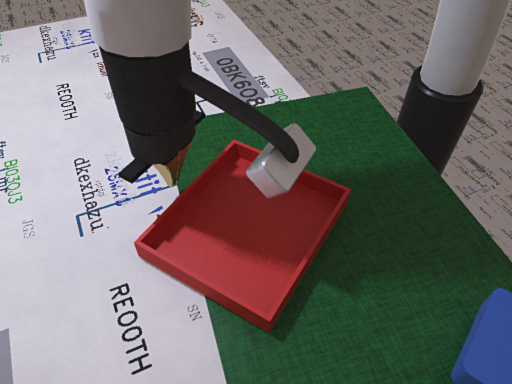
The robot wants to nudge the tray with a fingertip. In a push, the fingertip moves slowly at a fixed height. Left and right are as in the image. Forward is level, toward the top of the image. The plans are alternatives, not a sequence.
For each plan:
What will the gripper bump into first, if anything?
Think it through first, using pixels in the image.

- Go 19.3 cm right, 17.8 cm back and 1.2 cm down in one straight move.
Path of the gripper's tip: (173, 183) to (398, 369)
Height above the table: 1.5 cm to 0.3 cm
After 1.5 cm, a finger hits the tray at (186, 188).
Answer: The tray

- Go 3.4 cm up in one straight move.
Path of the gripper's tip: (173, 183) to (168, 159)
Height above the table: 1.5 cm to 4.9 cm
Nothing is in the way.
Answer: Nothing

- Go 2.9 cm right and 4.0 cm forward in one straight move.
Path of the gripper's tip: (173, 183) to (204, 156)
Height above the table: 1.5 cm to 1.5 cm
Nothing is in the way.
Answer: Nothing
